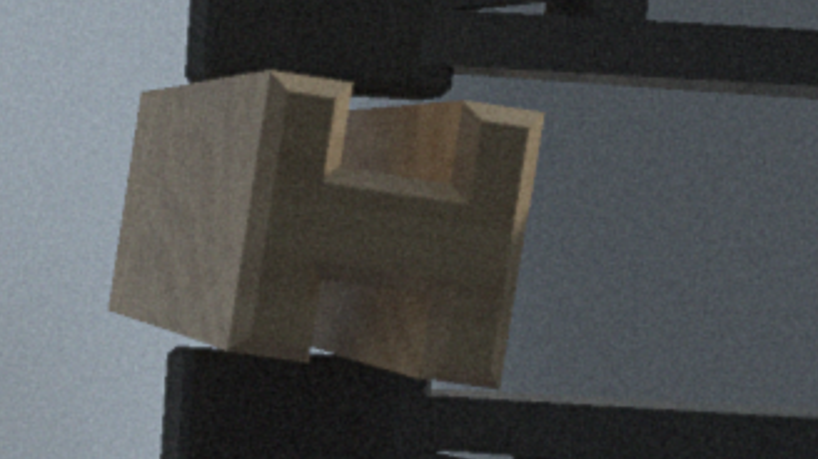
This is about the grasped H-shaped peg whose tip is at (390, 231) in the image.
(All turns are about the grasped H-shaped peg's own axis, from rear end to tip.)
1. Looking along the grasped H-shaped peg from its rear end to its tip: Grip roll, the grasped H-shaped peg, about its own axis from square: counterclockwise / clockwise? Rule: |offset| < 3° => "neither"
counterclockwise
